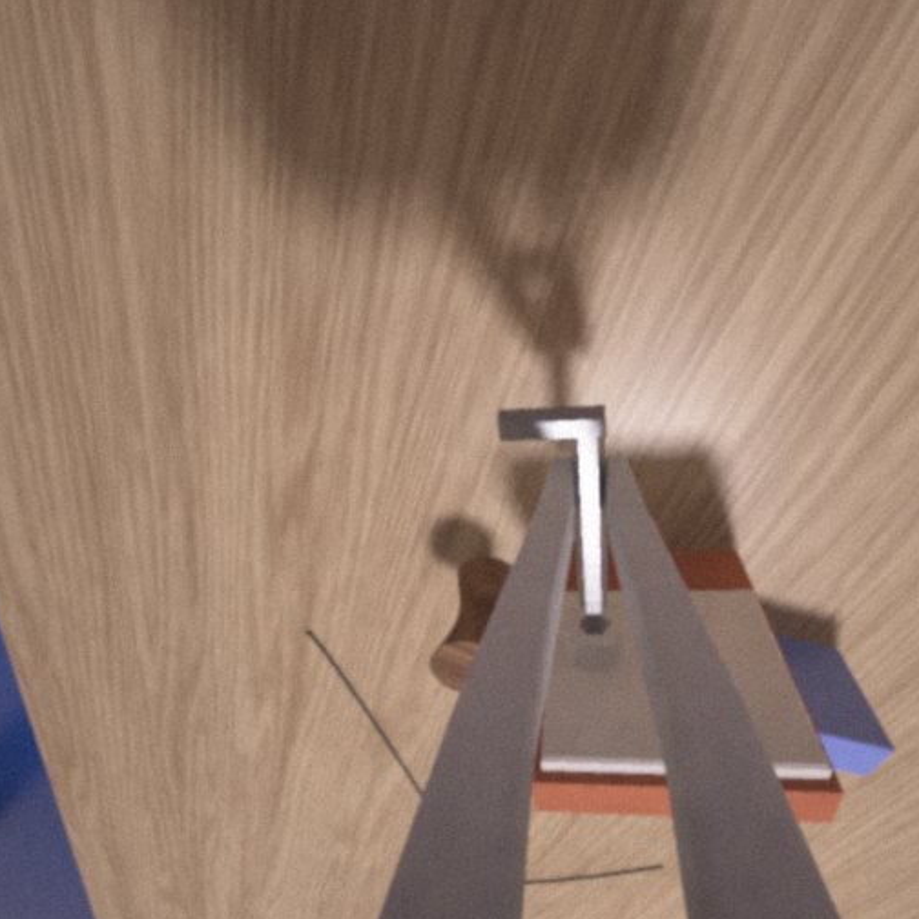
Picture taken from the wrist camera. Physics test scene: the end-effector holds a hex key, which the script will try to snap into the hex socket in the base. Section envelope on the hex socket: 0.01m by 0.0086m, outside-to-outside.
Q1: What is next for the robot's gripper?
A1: It's lined up and straight, so slide it straight in.
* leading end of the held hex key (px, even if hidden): x=593, y=605
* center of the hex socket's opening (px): x=593, y=623
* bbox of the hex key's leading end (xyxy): [581, 597, 604, 613]
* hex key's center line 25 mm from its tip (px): x=591, y=544
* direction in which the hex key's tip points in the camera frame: [0.08, 0.87, 0.50]
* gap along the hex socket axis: 8 mm
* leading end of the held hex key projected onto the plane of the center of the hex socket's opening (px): x=593, y=623
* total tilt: 0 degrees
